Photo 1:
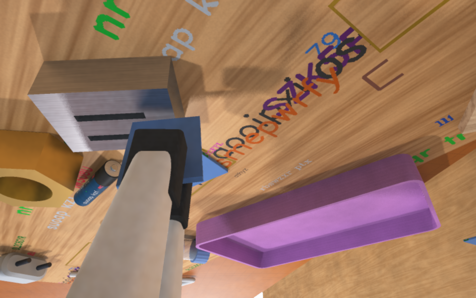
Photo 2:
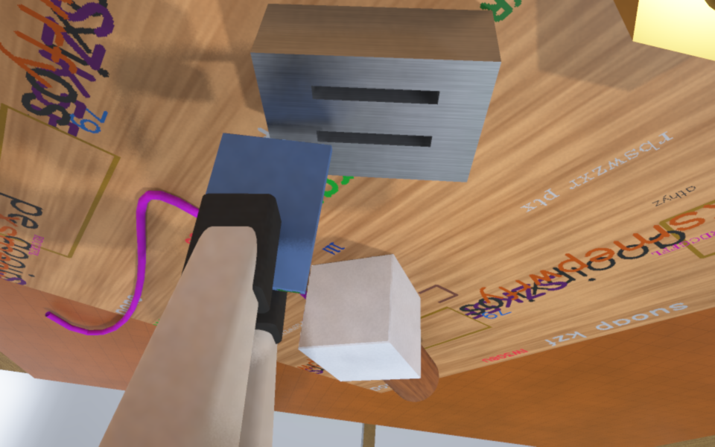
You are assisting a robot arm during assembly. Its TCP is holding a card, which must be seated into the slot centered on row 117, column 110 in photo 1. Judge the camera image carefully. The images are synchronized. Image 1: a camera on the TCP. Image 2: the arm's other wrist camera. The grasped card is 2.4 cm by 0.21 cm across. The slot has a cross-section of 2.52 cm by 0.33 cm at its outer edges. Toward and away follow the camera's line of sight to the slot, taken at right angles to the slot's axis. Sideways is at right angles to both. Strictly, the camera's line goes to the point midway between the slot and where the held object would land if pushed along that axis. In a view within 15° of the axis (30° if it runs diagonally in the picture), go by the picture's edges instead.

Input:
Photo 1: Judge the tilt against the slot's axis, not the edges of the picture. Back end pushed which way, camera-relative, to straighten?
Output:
Away from the camera.

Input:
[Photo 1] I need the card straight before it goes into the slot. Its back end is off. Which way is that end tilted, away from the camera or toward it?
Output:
Toward the camera.

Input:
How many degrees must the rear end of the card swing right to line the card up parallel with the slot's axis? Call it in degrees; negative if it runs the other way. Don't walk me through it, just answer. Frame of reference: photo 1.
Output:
+2

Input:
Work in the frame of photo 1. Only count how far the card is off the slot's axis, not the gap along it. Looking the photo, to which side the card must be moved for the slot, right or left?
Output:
Left

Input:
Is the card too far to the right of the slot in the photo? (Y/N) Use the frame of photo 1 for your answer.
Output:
Y

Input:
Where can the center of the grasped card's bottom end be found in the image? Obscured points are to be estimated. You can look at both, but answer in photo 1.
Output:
[166, 121]

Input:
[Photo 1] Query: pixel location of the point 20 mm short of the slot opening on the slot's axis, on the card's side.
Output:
[98, 163]

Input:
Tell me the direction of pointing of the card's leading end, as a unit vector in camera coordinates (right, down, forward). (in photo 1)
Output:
[-0.13, -0.62, 0.77]

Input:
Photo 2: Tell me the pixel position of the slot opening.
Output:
[373, 138]

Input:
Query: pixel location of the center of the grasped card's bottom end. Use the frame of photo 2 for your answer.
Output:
[277, 140]

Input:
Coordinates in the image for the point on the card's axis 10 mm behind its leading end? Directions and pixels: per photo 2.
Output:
[267, 182]

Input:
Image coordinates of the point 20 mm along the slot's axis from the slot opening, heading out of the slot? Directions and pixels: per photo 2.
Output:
[367, 211]

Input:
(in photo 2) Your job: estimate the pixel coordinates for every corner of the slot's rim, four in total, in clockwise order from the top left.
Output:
[316, 130], [432, 136], [430, 147], [317, 141]

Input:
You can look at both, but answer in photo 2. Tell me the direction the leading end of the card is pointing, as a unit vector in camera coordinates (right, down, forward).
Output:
[0.15, -0.93, 0.33]

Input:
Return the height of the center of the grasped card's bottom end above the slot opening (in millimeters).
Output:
2.7 mm

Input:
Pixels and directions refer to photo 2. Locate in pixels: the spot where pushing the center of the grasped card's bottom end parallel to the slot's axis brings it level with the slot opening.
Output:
[280, 132]

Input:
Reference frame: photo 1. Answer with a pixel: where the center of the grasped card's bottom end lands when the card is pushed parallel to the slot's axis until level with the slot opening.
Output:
[167, 115]

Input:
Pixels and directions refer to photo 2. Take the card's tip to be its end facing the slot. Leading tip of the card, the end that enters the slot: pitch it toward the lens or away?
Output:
Away

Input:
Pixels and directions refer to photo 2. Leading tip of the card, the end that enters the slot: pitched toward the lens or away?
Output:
Toward the lens
